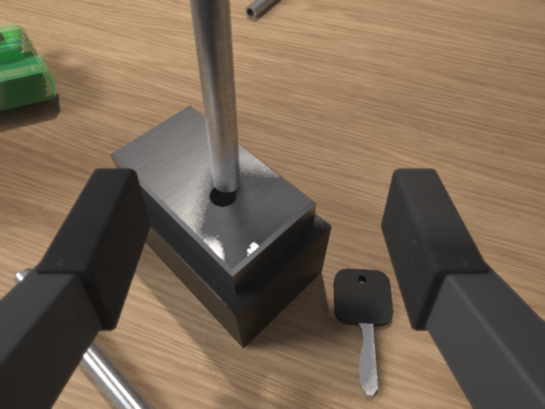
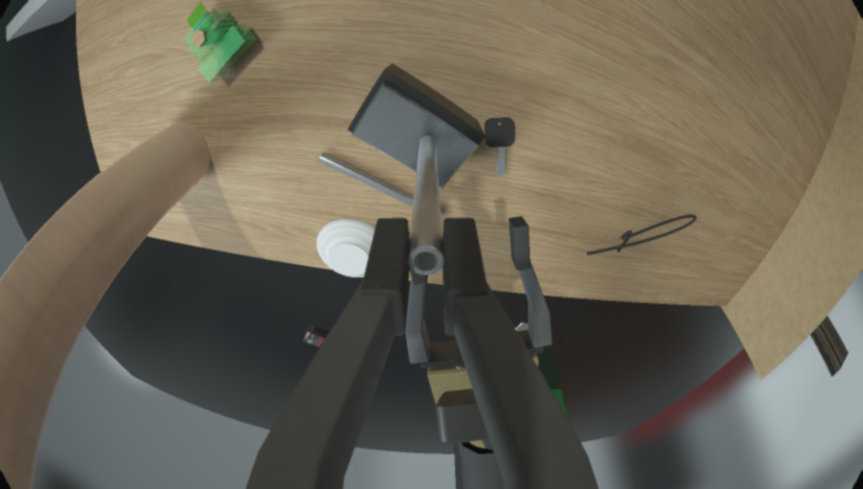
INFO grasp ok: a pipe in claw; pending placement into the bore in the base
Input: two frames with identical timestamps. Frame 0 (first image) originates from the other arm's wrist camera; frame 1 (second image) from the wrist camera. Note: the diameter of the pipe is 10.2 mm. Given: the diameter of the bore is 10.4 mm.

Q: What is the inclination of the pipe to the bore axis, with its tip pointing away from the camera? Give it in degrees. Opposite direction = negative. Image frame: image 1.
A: -6

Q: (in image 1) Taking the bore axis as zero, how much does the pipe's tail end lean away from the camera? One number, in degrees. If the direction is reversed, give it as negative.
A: 6

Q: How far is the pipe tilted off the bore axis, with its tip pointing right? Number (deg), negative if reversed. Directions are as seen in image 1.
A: -3

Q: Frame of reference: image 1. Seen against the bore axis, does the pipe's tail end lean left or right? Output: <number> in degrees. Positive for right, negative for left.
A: 3

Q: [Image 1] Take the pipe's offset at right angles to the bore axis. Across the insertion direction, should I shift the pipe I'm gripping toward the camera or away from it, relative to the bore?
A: I should shift it toward the camera.

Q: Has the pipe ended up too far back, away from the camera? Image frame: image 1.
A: Yes
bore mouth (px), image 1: (223, 195)
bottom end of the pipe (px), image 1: (227, 182)
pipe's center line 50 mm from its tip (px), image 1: (215, 60)
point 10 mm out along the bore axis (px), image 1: (220, 178)
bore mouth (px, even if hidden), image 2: (427, 150)
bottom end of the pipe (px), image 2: (427, 143)
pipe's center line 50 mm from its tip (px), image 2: (427, 167)
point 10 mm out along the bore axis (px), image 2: (427, 156)
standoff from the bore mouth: 0.001 m
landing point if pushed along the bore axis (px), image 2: (427, 142)
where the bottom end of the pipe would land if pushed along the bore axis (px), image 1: (227, 183)
